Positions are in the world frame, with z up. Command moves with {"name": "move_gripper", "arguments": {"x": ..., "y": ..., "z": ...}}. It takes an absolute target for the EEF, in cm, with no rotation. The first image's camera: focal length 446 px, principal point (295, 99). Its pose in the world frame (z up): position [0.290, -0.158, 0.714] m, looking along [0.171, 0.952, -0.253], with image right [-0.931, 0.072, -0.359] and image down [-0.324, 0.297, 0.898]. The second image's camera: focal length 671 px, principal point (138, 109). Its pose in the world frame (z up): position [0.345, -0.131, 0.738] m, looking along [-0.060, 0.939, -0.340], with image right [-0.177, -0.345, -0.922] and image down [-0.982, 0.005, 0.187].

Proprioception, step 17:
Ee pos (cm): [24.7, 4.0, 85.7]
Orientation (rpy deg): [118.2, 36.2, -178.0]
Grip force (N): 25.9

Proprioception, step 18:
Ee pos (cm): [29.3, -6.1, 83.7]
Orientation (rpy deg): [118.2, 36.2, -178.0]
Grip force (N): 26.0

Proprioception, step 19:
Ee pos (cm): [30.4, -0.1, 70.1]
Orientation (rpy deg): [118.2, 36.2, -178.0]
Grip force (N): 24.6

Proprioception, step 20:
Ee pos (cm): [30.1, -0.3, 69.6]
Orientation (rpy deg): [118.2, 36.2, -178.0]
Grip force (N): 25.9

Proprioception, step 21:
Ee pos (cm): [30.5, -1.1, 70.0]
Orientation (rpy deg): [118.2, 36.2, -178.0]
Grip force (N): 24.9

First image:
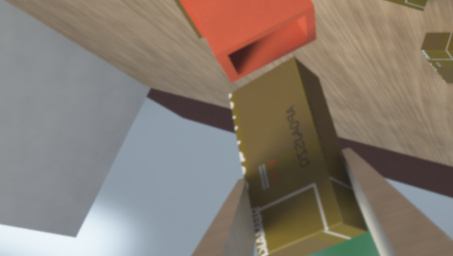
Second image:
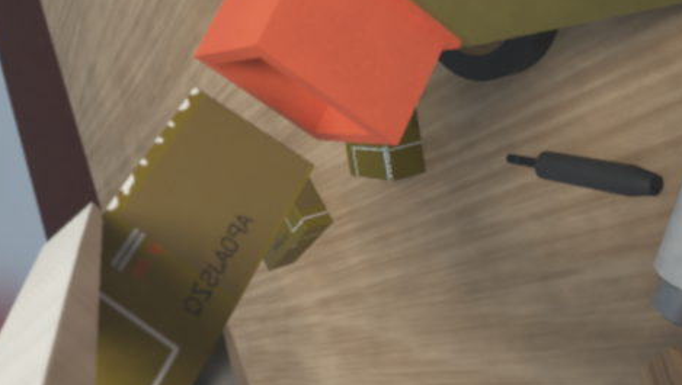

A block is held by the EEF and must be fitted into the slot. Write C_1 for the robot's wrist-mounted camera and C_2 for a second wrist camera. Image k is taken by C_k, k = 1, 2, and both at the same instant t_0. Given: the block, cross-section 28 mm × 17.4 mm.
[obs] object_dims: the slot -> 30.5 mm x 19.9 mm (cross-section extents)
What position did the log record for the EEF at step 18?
[29.3, -6.1, 83.7]

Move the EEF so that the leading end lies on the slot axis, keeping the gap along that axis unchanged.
{"name": "move_gripper", "arguments": {"x": 30.1, "y": -1.1, "z": 69.6}}
